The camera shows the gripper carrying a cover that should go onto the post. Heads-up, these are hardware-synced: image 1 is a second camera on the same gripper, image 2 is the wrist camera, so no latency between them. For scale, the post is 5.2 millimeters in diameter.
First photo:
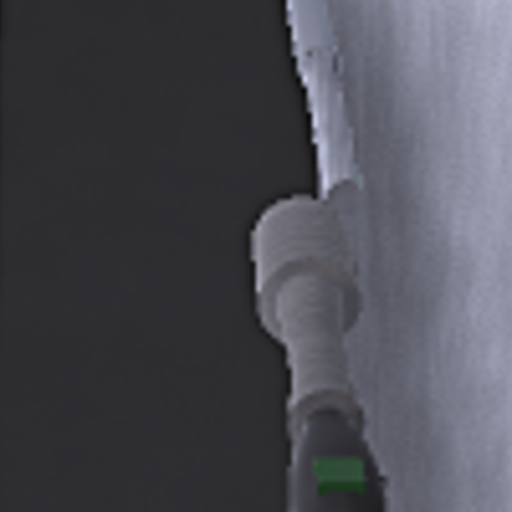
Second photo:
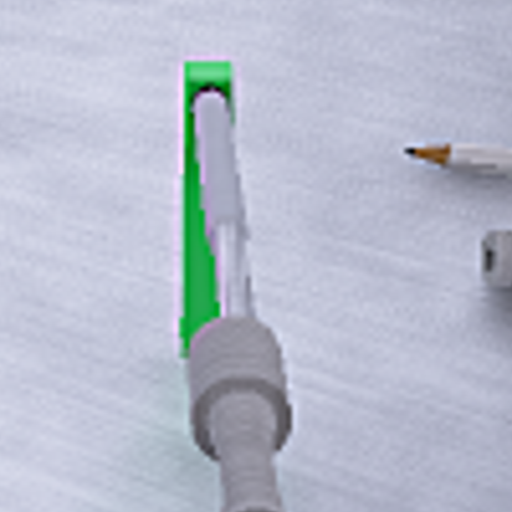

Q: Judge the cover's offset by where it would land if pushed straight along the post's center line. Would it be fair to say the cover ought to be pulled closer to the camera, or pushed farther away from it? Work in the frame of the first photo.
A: pulled
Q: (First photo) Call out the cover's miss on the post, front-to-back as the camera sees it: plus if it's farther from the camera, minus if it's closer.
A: +1.2 mm
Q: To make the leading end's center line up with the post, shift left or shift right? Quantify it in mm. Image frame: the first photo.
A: right, 6.8 mm
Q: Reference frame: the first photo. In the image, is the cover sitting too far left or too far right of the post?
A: Left
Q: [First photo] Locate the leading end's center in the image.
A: (300, 240)
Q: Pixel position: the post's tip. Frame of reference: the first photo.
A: (345, 197)
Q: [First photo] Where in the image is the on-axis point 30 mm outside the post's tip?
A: (364, 294)
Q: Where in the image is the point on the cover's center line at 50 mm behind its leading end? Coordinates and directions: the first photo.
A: (327, 429)
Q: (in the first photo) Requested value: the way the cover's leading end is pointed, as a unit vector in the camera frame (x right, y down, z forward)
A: [-0.03, -0.50, 0.87]
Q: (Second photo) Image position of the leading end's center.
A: (233, 357)
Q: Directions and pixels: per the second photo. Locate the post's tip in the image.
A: (245, 374)
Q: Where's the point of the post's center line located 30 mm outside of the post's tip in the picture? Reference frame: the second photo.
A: (259, 476)
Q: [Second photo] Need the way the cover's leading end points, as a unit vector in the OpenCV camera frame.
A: [-0.03, -0.50, 0.87]
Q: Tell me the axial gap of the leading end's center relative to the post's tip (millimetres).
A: 8.8 mm
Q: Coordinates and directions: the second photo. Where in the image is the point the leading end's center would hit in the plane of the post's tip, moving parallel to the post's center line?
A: (230, 330)
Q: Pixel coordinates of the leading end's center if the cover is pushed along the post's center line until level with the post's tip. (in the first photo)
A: (297, 214)
